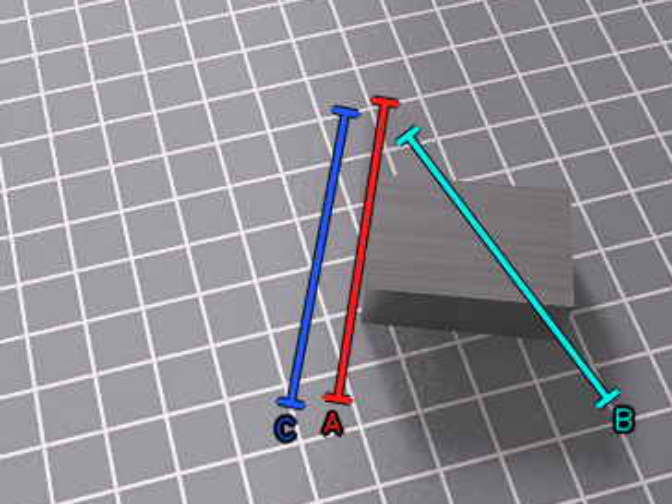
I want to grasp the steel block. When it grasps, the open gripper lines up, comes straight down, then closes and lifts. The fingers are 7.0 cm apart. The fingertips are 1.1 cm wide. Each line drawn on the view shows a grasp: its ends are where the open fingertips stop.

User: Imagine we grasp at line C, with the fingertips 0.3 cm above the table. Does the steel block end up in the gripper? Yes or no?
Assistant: No
